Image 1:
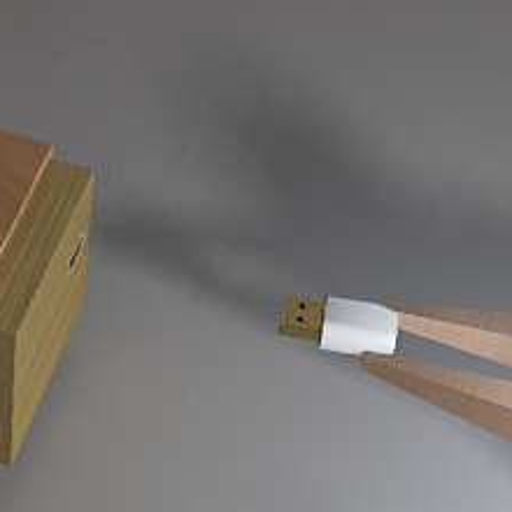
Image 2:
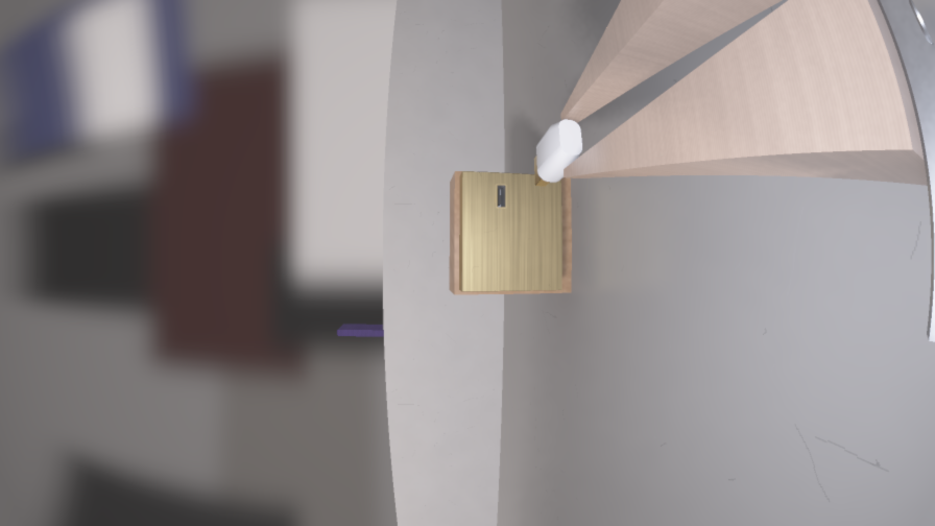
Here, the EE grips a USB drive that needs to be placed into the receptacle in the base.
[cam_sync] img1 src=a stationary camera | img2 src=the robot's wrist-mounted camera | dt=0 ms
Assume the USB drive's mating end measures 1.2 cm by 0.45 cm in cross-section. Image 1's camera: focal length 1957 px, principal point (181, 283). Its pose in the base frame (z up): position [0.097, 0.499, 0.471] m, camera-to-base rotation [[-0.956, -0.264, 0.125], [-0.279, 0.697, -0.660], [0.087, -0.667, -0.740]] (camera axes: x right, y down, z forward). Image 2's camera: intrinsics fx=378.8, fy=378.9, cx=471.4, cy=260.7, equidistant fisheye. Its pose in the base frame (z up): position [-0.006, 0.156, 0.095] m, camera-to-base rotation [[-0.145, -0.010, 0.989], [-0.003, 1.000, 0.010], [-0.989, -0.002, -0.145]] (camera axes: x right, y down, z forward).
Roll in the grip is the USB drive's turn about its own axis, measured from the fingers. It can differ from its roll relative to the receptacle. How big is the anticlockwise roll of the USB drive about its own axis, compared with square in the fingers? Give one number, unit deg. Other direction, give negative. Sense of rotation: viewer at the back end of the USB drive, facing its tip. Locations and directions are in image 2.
-2
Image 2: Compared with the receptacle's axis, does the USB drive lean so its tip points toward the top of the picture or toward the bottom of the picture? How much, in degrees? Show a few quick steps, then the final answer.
Tip at (539, 172)
30 mm back along its center line: (566, 141)
If it were straight, that would be at (567, 153)
The difference has a component of 12.2 px toward the top of the picture
At about 2.85 px/mm, that's 12.2 / 2.85 = 4.3 mm
Its back end leans asin(4.3 / 30) = 8° that way, so its tip points toward the bottom of the picture
Final answer: down, 8 deg
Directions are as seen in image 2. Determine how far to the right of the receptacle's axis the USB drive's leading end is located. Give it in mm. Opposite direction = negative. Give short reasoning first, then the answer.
Tip at (539, 172), receptacle at (501, 196)
Gap along the axis ≈ 62.9 mm
Pushed straight in, it lands at (504, 196)
Its miss has a component of 3.0 px to the right
Scale that way ≈ 1.73 px/mm
Offset = 3.0 / 1.73 = 1.7 mm
Final answer: 1.7
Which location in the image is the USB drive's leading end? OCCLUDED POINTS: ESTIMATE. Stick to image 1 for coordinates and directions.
(280, 315)
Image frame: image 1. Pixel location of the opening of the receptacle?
(75, 253)
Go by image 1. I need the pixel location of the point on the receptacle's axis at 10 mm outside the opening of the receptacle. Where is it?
(107, 262)
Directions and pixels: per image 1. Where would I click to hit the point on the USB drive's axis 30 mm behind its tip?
(382, 331)
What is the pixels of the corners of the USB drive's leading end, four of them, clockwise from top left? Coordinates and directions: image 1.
(283, 295), (279, 324), (277, 335), (281, 305)
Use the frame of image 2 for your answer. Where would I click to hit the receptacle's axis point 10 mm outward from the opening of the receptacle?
(505, 193)
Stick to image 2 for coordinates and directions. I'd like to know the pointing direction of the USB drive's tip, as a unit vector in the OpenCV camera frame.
[-0.14, 0.13, 0.98]
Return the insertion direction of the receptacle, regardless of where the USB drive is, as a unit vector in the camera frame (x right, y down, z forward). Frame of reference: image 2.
[-0.14, -0.01, 0.99]
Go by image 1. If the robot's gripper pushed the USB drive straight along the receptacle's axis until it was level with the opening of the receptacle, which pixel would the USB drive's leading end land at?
(75, 258)
